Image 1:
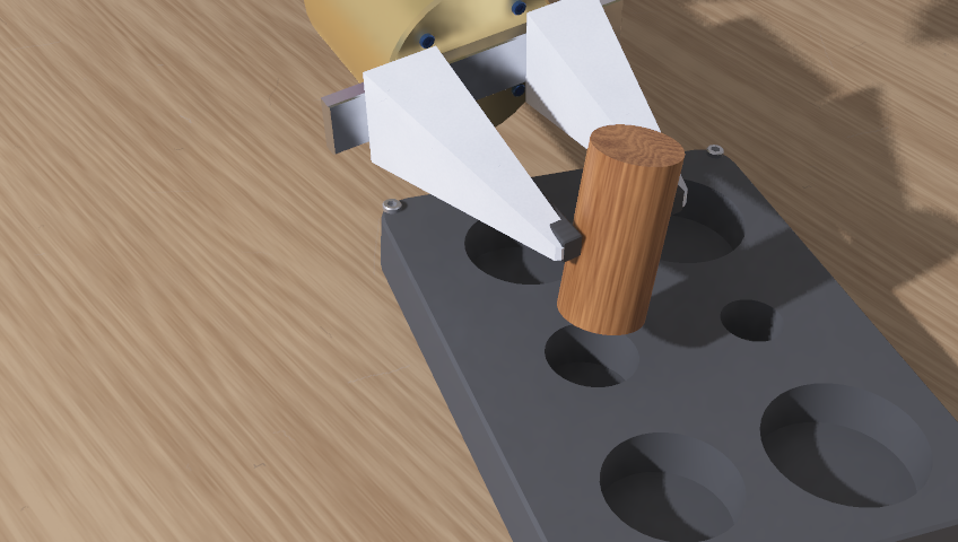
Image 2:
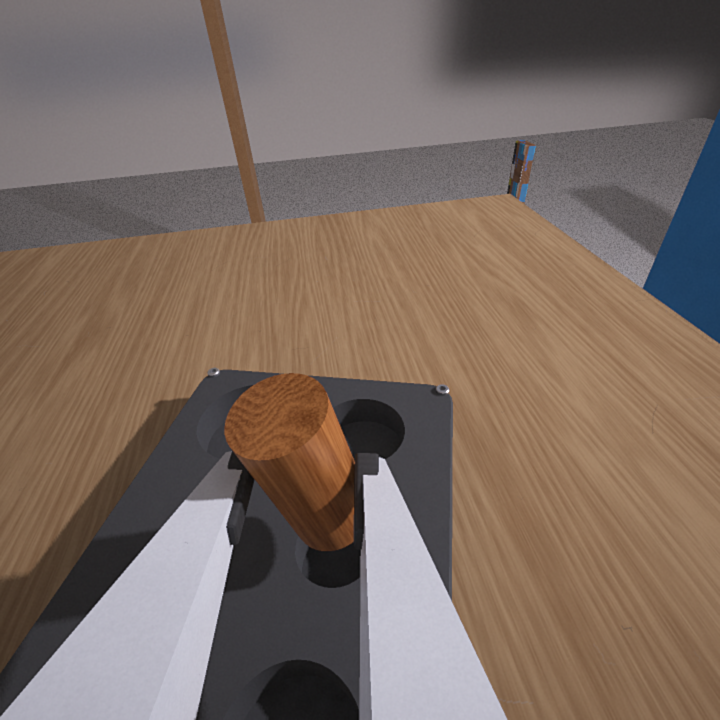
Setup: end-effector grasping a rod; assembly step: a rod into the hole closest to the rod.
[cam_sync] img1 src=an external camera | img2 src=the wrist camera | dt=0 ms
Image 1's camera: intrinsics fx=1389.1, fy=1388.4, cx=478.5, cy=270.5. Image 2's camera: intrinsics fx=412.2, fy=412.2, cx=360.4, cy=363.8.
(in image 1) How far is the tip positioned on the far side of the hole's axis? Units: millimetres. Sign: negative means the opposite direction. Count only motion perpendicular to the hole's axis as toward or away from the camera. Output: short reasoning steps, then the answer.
Image 1: tip at [601, 310], hole at [591, 354]
Image 2: tip at [331, 510], hole at [335, 545]
Let g be the gap along the axis, d the offset away from image 1's camera, and s the offset to the right in image 1
s ≈ 0.9 mm
In image 1 it looks 13.6 mm out along the axis: 0.74 g + 0.67 d = 13.6
In image 2 it looks 11.2 mm out along the axis: 0.46 g - 0.54 d + 0.71 s = 11.2
Solving: g = 20.4 mm, d = -2.2 mm
Answer: -2.2
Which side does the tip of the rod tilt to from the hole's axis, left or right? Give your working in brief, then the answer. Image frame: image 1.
Tip at [601, 310]
50 mm back along its center line: [633, 163]
If it were straight, that would be at [621, 176]
The difference has a component of 10.5 px right
At about 3.54 px/mm, that's 10.5 / 3.54 = 3.0 mm
Its top leans asin(3.0 / 50) = 3° that way, so its tip points left
Answer: Left
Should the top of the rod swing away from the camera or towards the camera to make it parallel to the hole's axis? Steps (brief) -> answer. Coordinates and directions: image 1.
If it were straight, the rod would be seen about 50° from end-on
It's seen about 59° from end-on
Its top leans 59 - 50 = 9° away from the camera, so its tip points towards the camera
Answer: Towards
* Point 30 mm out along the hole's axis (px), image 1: [602, 280]
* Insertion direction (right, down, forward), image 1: [-0.06, 0.77, 0.63]
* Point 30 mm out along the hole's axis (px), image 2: [326, 501]
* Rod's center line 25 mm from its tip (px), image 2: [311, 474]
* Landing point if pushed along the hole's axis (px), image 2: [337, 539]
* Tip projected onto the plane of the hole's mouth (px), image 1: [593, 359]
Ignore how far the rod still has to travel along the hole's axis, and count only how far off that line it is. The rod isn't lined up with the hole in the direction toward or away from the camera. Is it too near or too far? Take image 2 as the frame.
Too far
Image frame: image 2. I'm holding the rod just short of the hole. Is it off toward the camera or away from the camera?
It's off away from the camera.
